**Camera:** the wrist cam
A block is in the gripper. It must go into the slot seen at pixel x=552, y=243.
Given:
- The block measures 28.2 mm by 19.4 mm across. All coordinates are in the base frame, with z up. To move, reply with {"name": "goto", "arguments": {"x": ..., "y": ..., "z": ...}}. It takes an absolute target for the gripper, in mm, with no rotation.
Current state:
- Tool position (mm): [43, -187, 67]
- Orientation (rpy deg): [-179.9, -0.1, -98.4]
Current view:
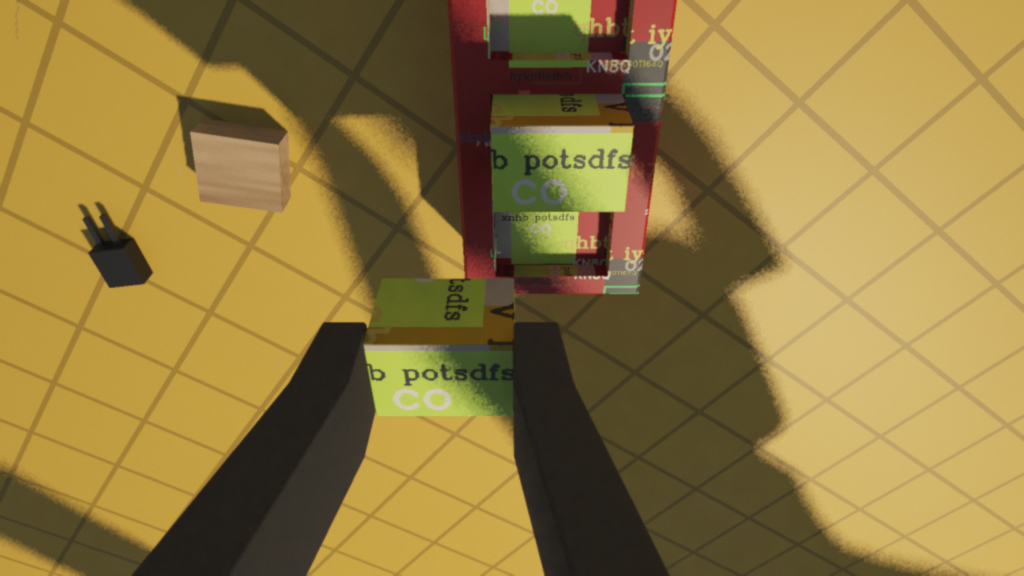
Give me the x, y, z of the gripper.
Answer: [43, -187, 67]
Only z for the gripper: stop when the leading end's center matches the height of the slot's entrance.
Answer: {"name": "goto", "arguments": {"x": 43, "y": -187, "z": 42}}
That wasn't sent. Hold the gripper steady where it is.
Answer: {"name": "goto", "arguments": {"x": 43, "y": -187, "z": 67}}
